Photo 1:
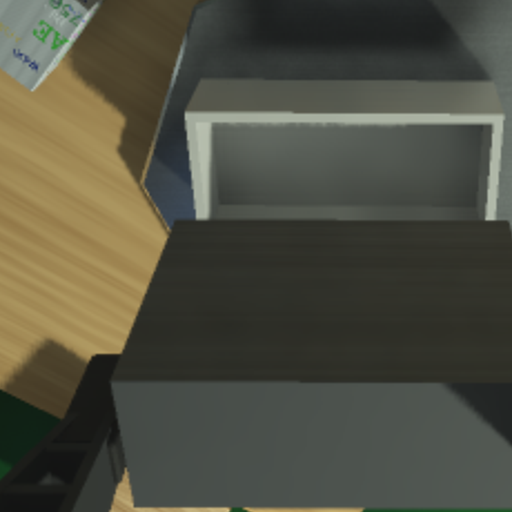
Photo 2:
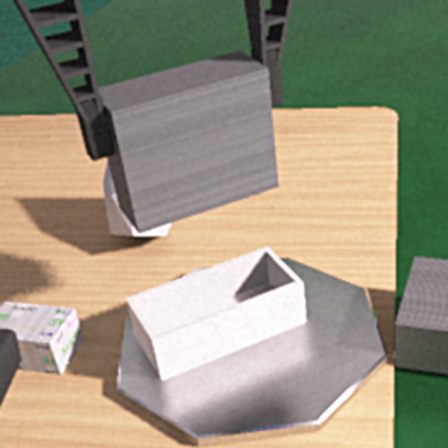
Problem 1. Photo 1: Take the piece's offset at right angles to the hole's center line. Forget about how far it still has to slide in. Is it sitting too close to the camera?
Yes
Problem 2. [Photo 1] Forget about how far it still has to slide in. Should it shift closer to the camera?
No
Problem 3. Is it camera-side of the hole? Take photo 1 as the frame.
Yes.
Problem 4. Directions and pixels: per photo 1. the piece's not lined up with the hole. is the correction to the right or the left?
to the left
